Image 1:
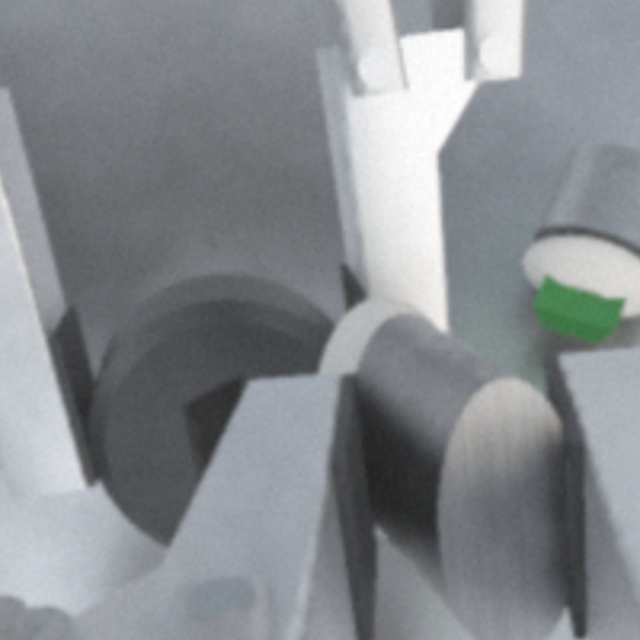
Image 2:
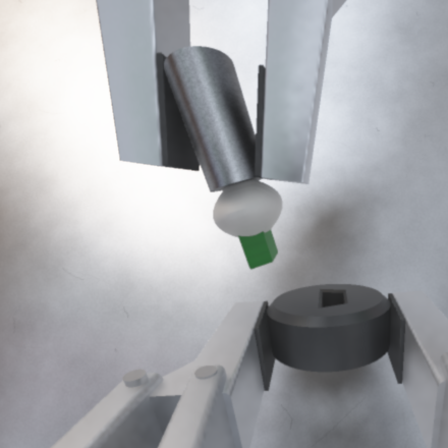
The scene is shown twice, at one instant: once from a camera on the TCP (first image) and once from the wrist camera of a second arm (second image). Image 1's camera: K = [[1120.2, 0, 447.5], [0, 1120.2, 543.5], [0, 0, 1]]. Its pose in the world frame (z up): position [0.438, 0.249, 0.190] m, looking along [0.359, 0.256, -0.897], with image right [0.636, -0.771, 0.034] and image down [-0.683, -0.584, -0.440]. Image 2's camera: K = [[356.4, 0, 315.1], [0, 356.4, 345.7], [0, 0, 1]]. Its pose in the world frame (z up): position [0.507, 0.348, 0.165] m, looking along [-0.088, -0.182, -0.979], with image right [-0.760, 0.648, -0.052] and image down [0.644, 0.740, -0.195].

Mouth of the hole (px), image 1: (224, 450)
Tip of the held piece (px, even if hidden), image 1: (356, 389)
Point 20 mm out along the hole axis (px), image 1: (229, 514)
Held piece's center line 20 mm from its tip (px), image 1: (415, 442)
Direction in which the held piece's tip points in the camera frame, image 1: [-0.39, -0.40, 0.83]
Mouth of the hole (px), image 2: (332, 297)
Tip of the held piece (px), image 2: (265, 260)
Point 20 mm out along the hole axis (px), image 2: (329, 231)
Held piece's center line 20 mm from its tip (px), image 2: (239, 182)
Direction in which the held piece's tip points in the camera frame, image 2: [0.27, 0.87, 0.41]
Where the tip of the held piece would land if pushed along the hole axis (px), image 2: (272, 311)
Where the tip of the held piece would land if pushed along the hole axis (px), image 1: (341, 351)
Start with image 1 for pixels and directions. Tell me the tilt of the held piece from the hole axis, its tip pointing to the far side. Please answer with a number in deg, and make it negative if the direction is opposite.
1
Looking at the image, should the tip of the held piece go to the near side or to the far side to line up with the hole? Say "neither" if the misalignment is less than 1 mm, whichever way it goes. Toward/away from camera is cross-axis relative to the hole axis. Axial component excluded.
Far side
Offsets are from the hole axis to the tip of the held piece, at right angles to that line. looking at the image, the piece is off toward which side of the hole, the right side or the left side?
the right side
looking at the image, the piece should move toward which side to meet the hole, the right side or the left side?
the left side
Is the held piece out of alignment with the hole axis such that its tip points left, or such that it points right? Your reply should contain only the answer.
Left
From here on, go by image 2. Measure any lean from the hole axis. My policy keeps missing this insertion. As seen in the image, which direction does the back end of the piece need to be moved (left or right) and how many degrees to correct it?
Right, 12 degrees
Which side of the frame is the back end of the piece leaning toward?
Left
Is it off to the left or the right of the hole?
left
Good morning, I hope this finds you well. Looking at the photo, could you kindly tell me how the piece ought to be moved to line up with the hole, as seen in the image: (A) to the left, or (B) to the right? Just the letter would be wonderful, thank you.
B
